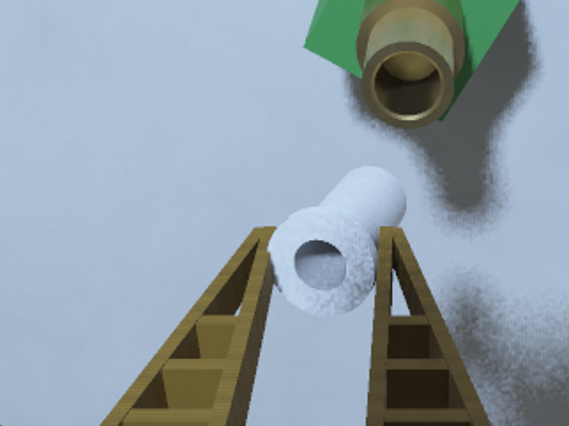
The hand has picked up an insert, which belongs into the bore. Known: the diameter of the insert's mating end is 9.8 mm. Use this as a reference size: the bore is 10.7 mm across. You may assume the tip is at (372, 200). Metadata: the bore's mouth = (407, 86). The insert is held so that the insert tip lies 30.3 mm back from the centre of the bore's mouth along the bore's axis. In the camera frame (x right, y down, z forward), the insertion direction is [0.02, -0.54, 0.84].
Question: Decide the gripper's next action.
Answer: Swing the insert's back end 13 degrees right and 6 degrees to the far side, pivoting on its tip. Move the insert 4 mm right and 4 mm to the near side. Then guide it straight in.

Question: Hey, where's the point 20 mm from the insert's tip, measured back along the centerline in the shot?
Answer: (325, 259)

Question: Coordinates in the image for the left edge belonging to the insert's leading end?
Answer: (338, 193)

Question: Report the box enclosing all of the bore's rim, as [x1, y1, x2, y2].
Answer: [374, 54, 440, 116]

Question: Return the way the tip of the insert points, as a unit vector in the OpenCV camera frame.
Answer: [0.23, -0.41, 0.88]

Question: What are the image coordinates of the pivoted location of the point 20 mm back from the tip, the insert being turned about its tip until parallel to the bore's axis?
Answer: (362, 281)

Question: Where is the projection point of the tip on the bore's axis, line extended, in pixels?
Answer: (400, 173)

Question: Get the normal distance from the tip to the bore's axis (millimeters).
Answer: 6 mm
